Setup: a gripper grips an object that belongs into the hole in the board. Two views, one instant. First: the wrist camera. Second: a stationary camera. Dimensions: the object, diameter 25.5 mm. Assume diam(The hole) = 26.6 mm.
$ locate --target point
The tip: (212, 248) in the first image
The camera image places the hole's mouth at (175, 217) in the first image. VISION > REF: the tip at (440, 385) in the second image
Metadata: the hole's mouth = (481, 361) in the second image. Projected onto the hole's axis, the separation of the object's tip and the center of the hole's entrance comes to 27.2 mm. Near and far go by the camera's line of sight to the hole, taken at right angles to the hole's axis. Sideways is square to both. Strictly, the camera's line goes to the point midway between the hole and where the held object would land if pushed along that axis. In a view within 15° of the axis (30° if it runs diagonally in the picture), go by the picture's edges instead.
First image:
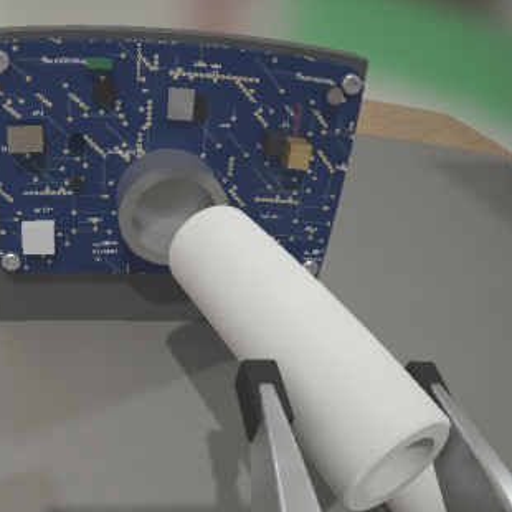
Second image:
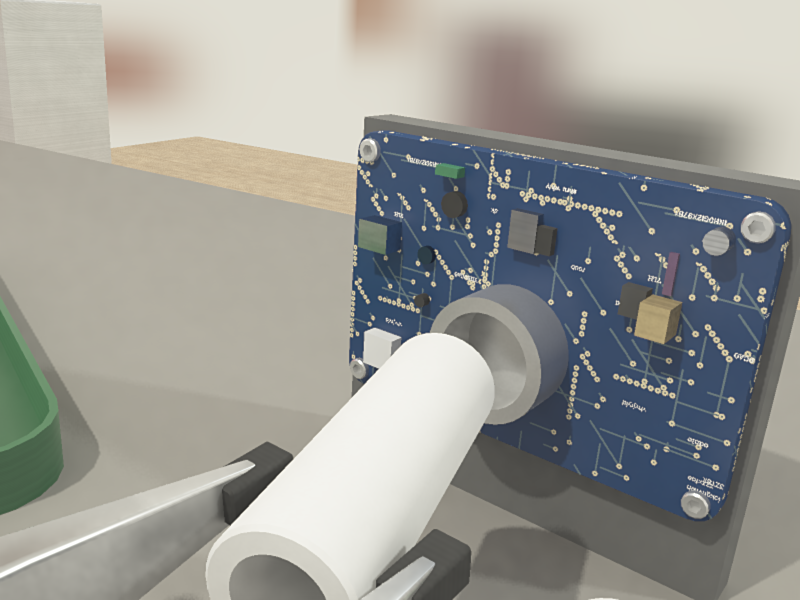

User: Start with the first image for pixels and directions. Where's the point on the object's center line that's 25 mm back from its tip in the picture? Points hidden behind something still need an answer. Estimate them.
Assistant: (262, 302)
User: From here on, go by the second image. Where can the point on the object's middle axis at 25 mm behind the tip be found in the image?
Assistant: (402, 435)
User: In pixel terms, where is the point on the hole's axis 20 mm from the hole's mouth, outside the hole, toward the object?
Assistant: (437, 385)
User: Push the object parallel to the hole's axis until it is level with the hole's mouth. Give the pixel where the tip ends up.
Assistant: (501, 351)
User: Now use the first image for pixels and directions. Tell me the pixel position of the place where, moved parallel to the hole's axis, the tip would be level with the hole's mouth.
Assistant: (194, 204)
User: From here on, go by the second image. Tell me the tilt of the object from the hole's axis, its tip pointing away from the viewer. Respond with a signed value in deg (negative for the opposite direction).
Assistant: +13
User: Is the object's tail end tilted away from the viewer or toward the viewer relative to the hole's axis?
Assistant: Toward
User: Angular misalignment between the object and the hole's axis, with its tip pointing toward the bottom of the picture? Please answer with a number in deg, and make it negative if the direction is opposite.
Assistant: -12
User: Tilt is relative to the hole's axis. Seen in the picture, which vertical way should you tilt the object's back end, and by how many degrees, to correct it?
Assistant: Up, 12°
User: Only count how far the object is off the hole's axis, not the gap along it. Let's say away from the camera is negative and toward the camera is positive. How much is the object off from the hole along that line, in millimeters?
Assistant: +7.3 mm
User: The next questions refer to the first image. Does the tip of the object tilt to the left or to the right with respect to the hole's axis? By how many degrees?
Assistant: 16° left
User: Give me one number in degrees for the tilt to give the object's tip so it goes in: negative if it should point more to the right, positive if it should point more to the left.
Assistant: -16°
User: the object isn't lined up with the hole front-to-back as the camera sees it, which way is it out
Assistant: forward, toward the camera
